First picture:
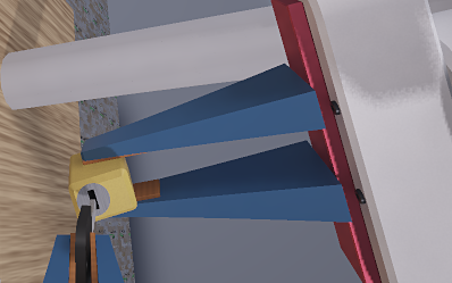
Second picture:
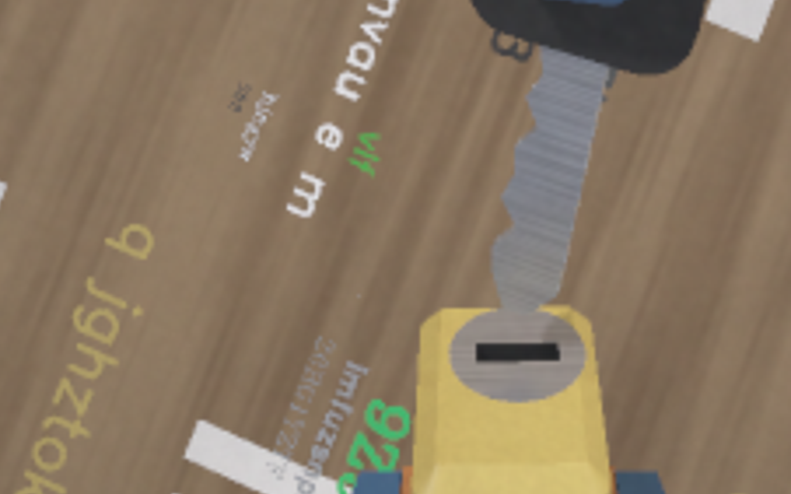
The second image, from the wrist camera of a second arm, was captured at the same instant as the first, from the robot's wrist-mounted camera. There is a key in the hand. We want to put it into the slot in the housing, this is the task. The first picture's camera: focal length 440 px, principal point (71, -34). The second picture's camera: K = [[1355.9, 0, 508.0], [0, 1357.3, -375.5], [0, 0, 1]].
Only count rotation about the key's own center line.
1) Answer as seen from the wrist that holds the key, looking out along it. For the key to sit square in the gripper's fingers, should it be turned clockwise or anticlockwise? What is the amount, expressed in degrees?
anticlockwise, 1 degree
